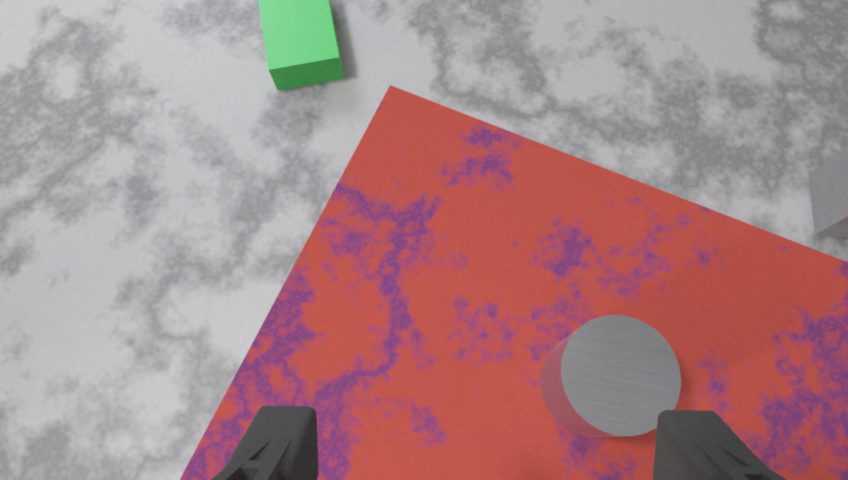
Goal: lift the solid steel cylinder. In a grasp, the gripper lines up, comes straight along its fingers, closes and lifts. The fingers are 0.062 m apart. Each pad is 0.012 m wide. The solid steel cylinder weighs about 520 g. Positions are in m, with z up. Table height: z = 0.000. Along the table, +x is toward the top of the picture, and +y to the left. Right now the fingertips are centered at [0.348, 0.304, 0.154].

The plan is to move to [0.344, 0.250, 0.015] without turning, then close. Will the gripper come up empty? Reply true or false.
true

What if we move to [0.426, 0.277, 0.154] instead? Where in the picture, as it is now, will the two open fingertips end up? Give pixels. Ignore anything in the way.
[460, 74] and [737, 75]

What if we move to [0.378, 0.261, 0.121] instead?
[519, 315] and [768, 317]
